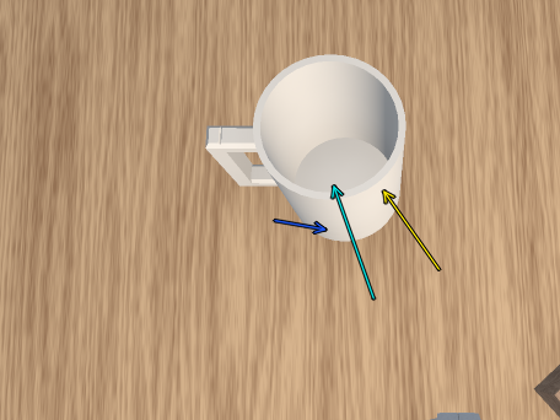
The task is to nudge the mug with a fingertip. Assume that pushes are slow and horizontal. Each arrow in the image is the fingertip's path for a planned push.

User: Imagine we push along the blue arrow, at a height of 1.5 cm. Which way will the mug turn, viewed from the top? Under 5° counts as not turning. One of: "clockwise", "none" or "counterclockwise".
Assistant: counterclockwise
